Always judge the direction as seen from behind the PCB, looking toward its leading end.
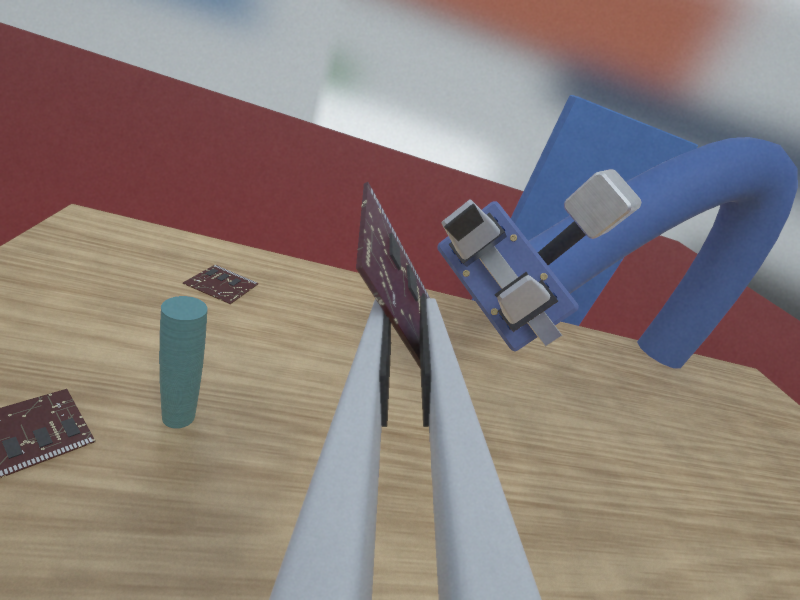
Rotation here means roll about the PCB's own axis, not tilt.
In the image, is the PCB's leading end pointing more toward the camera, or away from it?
Away
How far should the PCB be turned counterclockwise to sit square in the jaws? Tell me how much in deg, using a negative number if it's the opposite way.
-25
